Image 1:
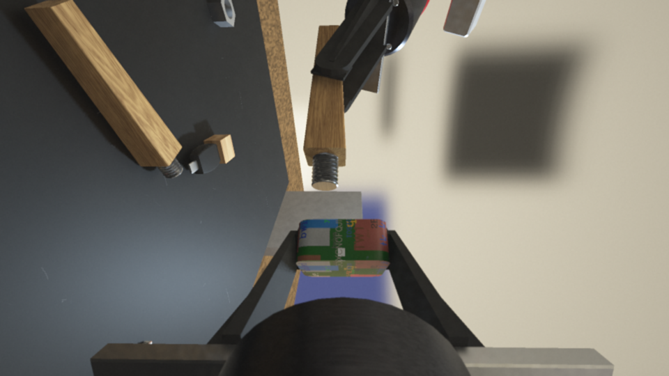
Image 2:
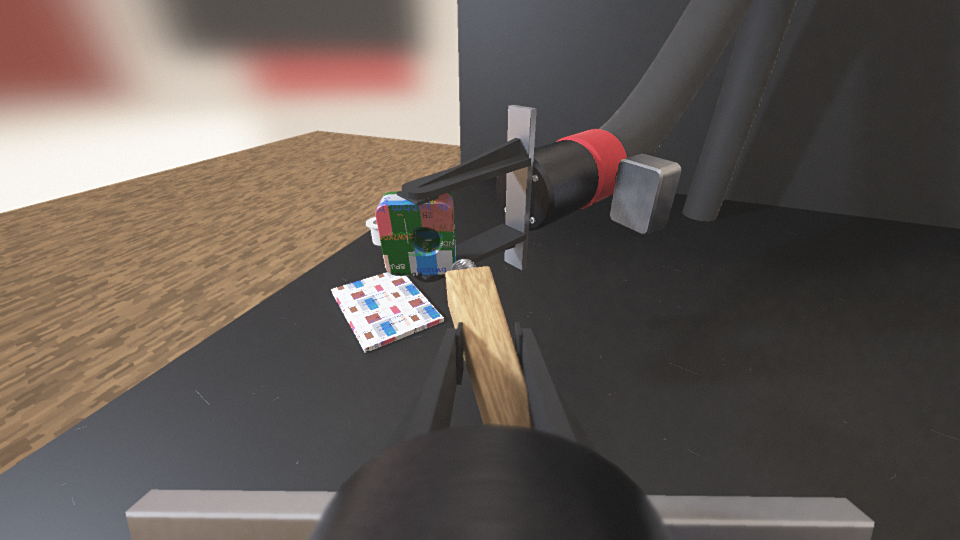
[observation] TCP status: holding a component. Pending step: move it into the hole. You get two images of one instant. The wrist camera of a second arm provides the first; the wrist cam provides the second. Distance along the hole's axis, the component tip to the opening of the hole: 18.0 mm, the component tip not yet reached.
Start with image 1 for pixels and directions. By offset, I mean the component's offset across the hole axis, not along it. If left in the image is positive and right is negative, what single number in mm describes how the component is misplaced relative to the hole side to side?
+11 mm
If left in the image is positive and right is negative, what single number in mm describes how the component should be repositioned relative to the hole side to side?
-11 mm
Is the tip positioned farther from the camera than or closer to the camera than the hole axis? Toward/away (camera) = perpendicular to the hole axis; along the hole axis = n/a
Closer
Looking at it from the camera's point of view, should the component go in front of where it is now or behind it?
behind
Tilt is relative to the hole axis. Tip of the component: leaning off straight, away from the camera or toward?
Away
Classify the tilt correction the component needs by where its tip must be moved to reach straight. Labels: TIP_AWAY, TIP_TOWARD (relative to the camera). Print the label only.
TIP_TOWARD
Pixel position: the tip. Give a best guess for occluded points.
(324, 186)
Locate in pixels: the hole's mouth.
(342, 229)
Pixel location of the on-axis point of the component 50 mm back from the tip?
(327, 114)
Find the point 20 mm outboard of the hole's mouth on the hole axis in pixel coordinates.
(342, 200)
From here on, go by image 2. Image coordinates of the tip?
(463, 269)
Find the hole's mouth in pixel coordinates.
(426, 241)
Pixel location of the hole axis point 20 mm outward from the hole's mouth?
(423, 258)
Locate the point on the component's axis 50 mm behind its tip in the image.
(479, 323)
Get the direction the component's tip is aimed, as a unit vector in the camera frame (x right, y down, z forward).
[-0.19, -0.54, 0.82]
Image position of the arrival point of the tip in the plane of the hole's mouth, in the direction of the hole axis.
(463, 254)
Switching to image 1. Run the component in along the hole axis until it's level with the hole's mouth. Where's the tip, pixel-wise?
(323, 215)
